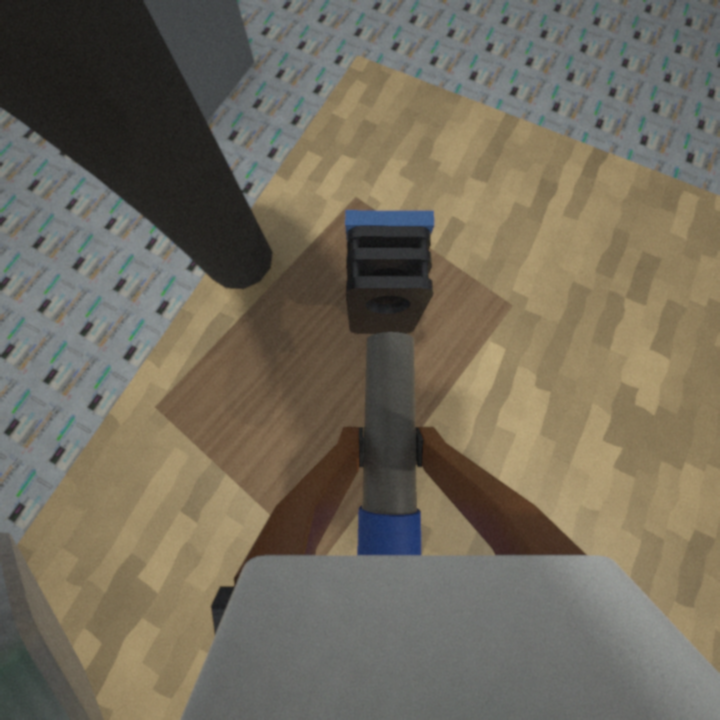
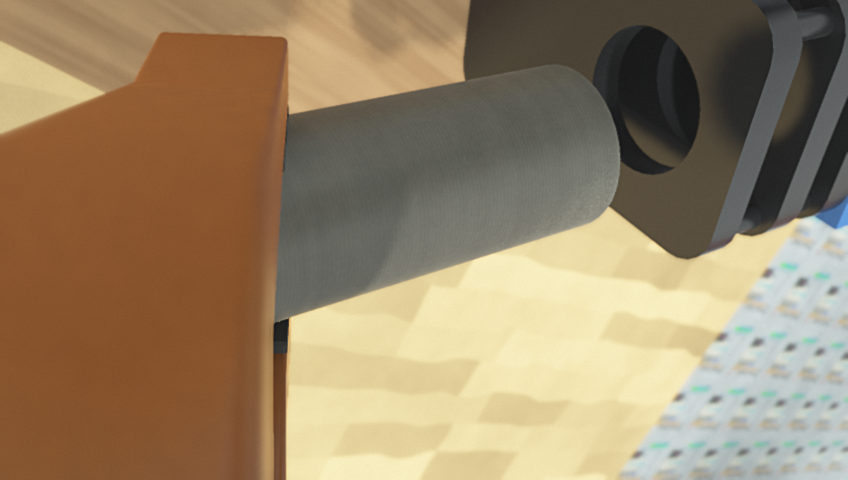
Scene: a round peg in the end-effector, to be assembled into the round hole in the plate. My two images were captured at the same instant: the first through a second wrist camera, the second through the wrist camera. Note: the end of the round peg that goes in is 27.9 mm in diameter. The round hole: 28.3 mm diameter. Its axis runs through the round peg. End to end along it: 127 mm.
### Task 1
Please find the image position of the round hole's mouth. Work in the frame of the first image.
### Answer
(387, 305)
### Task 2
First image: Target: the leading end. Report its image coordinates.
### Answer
(390, 340)
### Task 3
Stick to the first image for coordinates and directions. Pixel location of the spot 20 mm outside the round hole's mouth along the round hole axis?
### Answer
(388, 335)
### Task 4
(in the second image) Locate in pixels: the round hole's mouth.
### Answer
(642, 101)
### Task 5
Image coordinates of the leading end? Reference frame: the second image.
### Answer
(560, 147)
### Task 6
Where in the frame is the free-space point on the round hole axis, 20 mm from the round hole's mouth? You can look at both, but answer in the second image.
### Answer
(559, 120)
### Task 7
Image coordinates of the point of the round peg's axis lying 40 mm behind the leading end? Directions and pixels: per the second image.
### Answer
(356, 198)
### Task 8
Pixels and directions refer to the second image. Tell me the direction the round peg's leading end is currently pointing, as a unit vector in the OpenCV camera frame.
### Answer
[0.84, -0.24, 0.49]
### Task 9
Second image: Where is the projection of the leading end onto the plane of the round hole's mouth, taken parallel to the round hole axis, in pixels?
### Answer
(668, 119)
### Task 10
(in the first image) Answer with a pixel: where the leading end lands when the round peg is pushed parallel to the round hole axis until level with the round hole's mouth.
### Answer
(389, 300)
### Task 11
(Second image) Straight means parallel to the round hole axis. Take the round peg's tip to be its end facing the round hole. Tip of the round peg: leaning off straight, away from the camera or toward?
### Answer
Away
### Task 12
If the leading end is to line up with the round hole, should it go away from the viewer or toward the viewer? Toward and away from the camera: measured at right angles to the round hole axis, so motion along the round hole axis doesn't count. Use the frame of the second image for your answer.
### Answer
Away
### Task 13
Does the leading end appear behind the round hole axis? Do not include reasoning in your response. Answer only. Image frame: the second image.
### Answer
No
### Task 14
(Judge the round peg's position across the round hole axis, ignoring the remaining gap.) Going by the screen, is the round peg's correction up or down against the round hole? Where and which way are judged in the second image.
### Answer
The correction is up on the screen.
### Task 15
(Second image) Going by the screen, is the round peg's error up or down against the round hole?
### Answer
The error is down on the screen.
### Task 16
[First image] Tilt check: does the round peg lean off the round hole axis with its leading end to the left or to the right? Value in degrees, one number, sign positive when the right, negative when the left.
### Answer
+1
